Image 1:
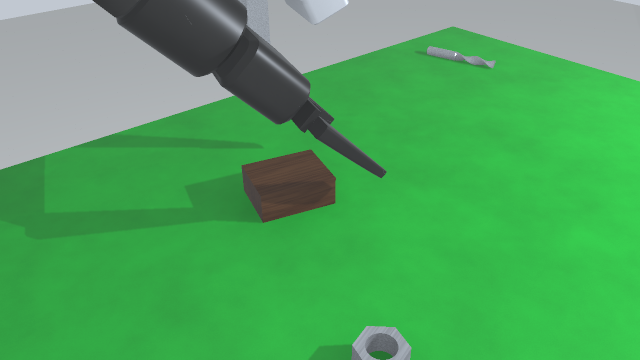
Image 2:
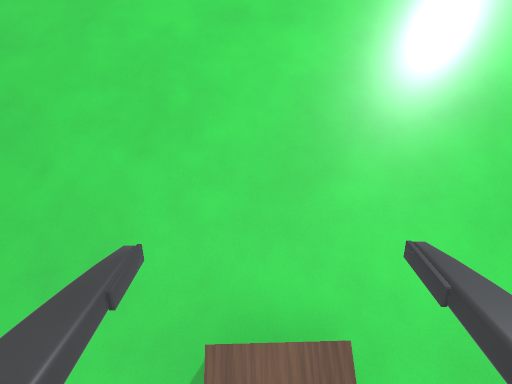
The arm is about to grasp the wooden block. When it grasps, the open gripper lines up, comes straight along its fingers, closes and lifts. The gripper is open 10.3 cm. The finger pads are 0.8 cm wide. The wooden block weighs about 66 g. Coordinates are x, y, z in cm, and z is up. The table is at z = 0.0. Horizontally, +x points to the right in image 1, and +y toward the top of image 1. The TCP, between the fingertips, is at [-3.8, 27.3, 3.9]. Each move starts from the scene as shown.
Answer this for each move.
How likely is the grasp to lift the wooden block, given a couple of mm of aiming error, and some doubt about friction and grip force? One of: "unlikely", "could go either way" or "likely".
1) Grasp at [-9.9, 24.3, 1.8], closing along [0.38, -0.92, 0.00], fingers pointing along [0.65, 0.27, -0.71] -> likely
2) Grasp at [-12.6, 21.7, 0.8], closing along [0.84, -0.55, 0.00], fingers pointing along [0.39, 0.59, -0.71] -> unlikely
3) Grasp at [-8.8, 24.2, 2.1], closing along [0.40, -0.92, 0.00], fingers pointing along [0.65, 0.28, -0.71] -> likely
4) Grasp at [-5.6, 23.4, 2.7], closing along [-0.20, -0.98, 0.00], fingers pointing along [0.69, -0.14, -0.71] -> unlikely
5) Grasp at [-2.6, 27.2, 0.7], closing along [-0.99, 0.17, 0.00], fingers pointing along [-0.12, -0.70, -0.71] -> unlikely
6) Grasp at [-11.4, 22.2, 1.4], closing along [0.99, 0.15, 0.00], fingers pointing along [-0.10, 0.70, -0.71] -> unlikely
